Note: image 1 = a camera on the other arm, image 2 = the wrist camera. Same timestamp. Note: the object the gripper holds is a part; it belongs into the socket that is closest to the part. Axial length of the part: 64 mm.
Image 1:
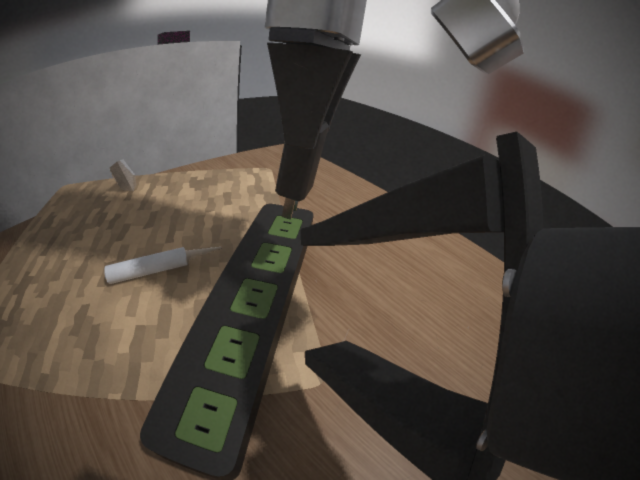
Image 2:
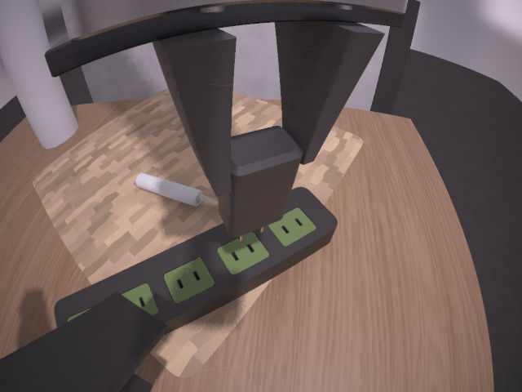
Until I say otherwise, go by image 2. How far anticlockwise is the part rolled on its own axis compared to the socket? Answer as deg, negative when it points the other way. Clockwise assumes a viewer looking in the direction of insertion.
-4
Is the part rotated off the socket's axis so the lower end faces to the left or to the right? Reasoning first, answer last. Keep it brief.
Lower end at (248, 232)
50 mm back along its center line: (256, 170)
If it were straight, that would be at (244, 163)
The difference has a component of 11.3 px to the right
At about 2.51 px/mm, that's 11.3 / 2.51 = 4.5 mm
Its tail end leans asin(4.5 / 50) = 5° that way, so its lower end points to the left
Answer: Left
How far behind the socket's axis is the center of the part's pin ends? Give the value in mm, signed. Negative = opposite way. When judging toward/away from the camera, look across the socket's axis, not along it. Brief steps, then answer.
Image 2: lower end at (248, 232), socket at (242, 252)
Image 1: lower end at (289, 213), socket at (272, 256)
Let g be the gap along the axis, d the offset away from image 2's camera, and s the offset to the right in image 2
s ≈ 4.8 mm
In image 2 it looks 10.6 mm out along the axis: 0.48 g + 0.88 d - 0.02 s = 10.6
In image 1 it looks 29.1 mm out along the axis: 0.76 g + 0.42 d + 0.49 s = 29.1
Solving: g = 40.8 mm, d = -10.1 mm
Answer: -10.1
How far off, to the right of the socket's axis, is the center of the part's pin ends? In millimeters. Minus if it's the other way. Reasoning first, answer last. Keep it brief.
Lower end at (248, 232), socket at (242, 252)
Gap along the axis ≈ 40.7 mm
Pushed straight in, it lands at (250, 264)
Its miss has a component of 7.0 px to the right
Scale that way ≈ 1.44 px/mm
Offset = 7.0 / 1.44 = 4.9 mm
Answer: +4.9
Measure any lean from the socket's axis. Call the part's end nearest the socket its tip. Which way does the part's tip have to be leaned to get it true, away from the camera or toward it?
Toward
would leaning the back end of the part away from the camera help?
yes
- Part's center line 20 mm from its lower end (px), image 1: (295, 187)
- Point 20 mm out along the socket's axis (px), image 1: (272, 235)
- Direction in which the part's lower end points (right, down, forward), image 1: [-0.24, 0.79, 0.57]
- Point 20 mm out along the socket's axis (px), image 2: (241, 237)
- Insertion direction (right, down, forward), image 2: [0.00, 0.66, 0.75]
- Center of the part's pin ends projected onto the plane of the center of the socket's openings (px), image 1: (286, 259)
